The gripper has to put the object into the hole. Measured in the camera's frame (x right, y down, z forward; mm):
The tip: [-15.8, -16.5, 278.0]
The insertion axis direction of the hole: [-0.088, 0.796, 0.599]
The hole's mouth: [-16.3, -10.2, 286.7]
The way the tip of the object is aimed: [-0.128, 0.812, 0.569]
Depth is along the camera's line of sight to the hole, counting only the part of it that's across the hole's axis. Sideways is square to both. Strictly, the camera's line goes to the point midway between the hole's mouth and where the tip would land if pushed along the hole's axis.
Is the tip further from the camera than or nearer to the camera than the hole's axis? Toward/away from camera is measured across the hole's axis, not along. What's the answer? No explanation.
nearer

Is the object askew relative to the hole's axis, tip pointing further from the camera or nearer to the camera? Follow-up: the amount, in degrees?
nearer, 1.9°

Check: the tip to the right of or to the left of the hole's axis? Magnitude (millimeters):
left, 0.5 mm

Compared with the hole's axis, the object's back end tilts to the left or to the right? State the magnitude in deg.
right, 2.3°
